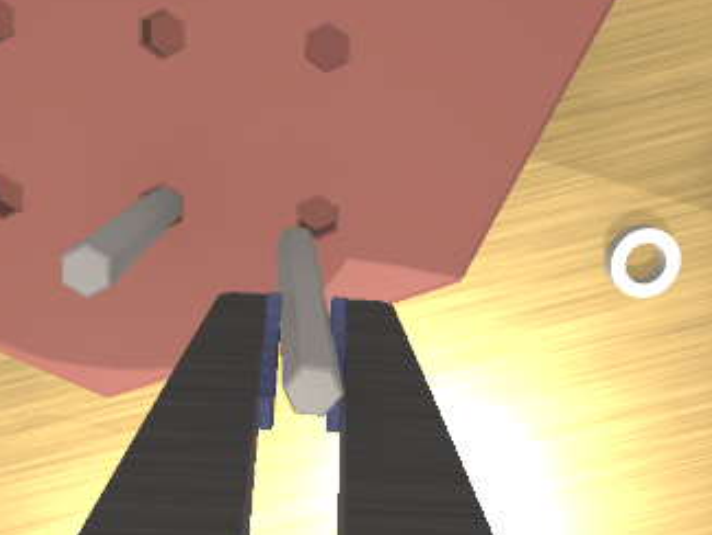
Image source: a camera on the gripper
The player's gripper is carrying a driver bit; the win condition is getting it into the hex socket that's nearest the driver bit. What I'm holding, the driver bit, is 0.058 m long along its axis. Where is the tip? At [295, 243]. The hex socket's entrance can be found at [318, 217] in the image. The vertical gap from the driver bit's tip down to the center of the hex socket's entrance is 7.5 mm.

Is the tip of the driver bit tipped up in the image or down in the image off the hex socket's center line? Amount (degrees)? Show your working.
Tip at [295, 243]
50 mm back along its center line: [309, 363]
If it were straight, that would be at [284, 330]
The difference has a component of 33.7 px down in the image
At about 8.56 px/mm, that's 33.7 / 8.56 = 3.9 mm
Its rear end leans asin(3.9 / 50) = 4° that way, so its tip points up in the image
Answer: up, 4°
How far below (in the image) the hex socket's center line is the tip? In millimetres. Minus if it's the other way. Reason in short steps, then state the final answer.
Tip at [295, 243], hex socket at [318, 217]
Gap along the axis ≈ 7.5 mm
Pushed straight in, it lands at [297, 235]
Its miss has a component of 18.2 px down in the image
Scale that way ≈ 5.73 px/mm
Offset = 18.2 / 5.73 = 3.2 mm
Answer: 3.2
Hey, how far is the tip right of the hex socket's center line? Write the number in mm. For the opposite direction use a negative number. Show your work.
Tip at [295, 243], hex socket at [318, 217]
Gap along the axis ≈ 7.5 mm
Pushed straight in, it lands at [297, 235]
Its miss has a component of 21.4 px left
Scale that way ≈ 5.75 px/mm
Offset = 21.4 / 5.75 = 3.7 mm
Answer: -3.7
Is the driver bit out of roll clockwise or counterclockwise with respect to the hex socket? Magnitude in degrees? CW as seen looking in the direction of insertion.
counterclockwise, 24°
